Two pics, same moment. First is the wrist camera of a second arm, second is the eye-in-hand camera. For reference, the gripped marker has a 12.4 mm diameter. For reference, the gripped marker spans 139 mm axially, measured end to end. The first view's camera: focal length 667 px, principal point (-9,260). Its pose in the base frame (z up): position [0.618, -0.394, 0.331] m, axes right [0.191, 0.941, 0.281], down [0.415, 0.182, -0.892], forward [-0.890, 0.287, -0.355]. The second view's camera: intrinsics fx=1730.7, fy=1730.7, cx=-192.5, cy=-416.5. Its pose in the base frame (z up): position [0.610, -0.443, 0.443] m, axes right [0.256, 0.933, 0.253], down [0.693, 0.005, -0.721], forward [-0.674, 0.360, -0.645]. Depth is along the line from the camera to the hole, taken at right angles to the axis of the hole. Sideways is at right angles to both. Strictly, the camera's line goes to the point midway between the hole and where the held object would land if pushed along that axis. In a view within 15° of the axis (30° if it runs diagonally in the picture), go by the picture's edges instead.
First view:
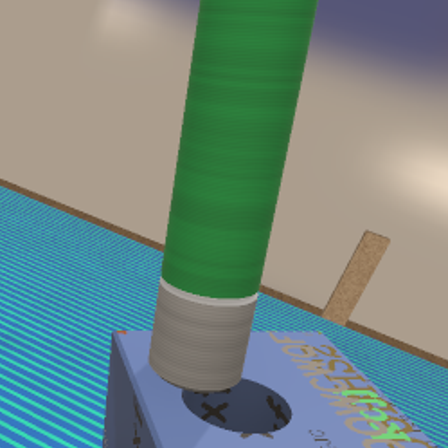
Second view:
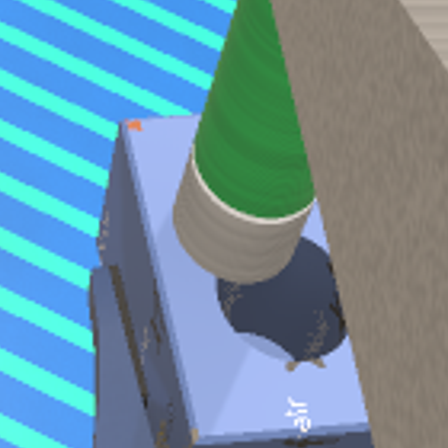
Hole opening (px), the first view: (235,402)
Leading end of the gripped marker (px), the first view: (193,372)
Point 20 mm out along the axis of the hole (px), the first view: (259,255)
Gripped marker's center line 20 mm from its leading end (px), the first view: (216,234)
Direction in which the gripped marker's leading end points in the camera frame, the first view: [-0.04, 0.93, 0.36]
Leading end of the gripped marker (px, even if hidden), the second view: (232,228)
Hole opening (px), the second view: (284,293)
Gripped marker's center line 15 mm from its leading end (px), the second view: (260,152)
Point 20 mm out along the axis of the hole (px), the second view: (321,191)
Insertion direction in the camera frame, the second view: [0.02, 0.74, 0.67]
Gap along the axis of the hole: 0.3 mm
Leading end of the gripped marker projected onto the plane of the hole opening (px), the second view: (232,230)
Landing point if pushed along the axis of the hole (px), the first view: (192,373)
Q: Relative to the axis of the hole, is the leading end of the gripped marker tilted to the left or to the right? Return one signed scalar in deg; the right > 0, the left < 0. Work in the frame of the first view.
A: -1.7
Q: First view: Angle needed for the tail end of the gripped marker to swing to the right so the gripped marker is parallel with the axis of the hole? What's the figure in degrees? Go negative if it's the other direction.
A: -1.7
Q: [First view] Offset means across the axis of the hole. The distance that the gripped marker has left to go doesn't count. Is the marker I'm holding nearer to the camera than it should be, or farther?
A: It's farther than it should be.
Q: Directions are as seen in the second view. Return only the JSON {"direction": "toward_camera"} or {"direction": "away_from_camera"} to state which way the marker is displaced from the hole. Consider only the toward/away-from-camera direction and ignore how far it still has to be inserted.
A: {"direction": "away_from_camera"}
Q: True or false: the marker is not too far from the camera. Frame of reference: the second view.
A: False
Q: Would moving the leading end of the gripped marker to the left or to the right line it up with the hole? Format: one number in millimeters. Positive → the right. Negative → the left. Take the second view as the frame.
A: +6.6
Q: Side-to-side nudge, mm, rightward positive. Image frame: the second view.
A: 6.6 mm
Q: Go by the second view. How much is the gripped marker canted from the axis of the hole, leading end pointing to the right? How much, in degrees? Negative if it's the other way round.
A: -1.6
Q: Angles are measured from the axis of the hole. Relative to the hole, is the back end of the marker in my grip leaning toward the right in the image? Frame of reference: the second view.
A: Yes
